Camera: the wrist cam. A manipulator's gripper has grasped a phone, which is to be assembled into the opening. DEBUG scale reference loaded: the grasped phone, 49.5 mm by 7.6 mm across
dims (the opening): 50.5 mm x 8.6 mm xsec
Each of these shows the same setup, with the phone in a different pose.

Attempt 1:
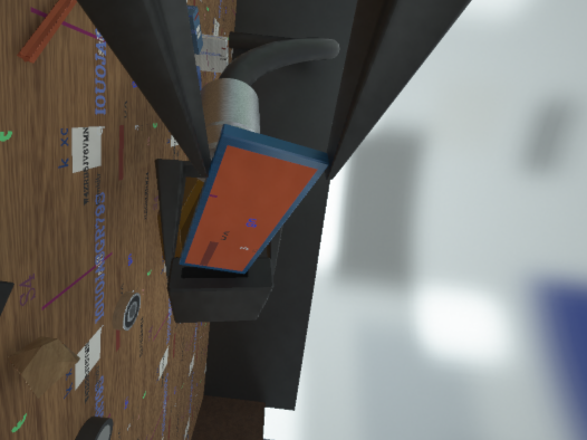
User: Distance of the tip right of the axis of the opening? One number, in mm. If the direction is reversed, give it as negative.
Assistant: -2.1

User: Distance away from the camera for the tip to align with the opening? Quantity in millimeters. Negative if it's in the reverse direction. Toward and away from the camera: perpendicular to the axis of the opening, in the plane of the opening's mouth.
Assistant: -1.6

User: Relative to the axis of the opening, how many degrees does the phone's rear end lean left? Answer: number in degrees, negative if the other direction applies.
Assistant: -10.1

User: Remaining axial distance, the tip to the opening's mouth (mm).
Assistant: 10.4 mm

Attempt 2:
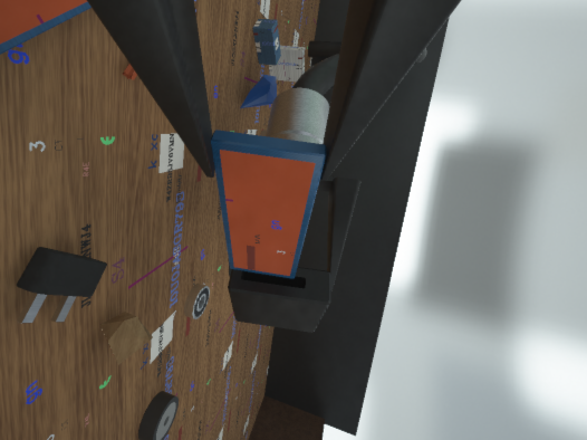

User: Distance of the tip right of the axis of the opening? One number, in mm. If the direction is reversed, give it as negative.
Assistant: -8.7

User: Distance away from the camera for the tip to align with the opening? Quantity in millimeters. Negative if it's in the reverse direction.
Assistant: -2.9

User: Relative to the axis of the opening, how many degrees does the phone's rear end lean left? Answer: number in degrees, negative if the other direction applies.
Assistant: -0.9

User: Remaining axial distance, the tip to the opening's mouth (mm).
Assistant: 9.8 mm

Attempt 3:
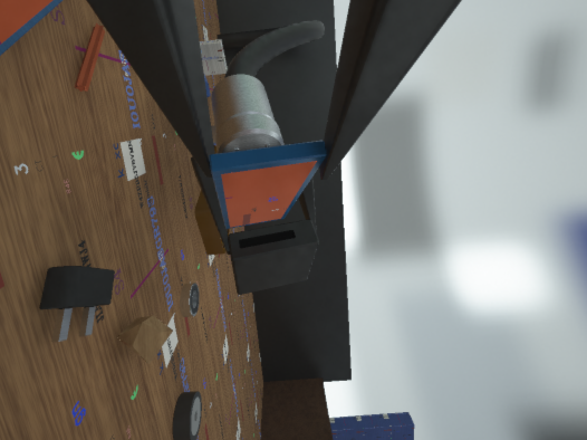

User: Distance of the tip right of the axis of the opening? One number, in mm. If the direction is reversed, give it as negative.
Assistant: -10.9

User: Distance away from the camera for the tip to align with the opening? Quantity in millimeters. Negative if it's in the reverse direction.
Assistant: -4.6

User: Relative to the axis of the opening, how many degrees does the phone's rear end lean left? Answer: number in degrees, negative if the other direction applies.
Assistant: -3.9

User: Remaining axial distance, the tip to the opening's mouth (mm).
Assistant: 24.7 mm

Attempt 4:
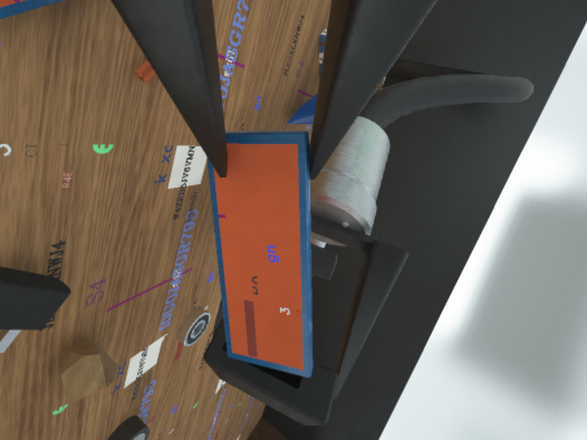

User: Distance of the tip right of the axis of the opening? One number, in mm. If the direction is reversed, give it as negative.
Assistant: 4.3

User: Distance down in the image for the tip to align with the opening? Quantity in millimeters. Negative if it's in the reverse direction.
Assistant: -2.0

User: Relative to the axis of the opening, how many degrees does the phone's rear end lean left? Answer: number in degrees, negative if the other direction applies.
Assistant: 4.4

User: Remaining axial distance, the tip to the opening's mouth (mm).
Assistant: Unclear from nearly end-on: about 0 to 16 mm. A side view would settle it.

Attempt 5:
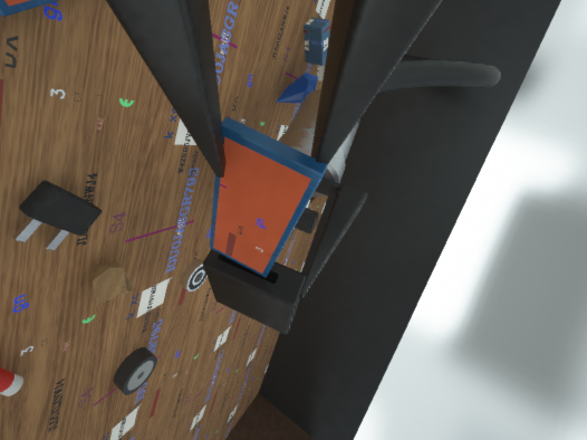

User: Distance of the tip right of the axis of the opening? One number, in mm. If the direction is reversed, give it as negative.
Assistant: -5.7

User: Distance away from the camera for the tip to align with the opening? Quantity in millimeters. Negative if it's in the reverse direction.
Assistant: -4.1

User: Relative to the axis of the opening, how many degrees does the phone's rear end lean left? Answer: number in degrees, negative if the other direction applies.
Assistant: -9.0

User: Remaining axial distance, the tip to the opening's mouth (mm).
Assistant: 7.0 mm

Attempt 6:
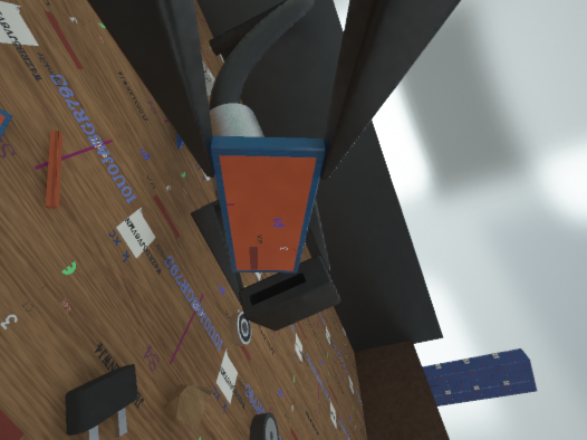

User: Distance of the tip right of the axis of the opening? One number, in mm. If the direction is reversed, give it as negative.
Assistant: 0.2

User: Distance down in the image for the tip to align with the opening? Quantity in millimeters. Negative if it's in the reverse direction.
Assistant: 7.6

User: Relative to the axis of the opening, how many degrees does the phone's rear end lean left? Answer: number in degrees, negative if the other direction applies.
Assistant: -17.7

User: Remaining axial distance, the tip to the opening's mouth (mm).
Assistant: Unclear at this size: about 15 to 43 mm. A closer look would help.

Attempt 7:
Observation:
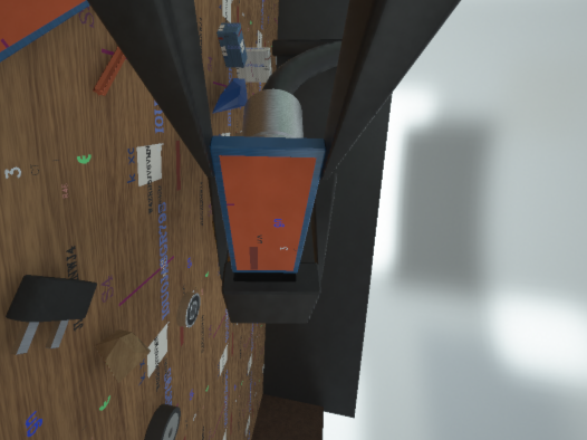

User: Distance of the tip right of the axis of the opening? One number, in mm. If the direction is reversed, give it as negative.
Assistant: 0.0

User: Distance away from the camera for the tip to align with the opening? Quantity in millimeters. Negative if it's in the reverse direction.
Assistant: 0.0

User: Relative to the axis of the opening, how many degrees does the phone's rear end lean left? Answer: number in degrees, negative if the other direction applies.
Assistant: 0.0

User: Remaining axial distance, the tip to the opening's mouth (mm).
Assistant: 16.8 mm
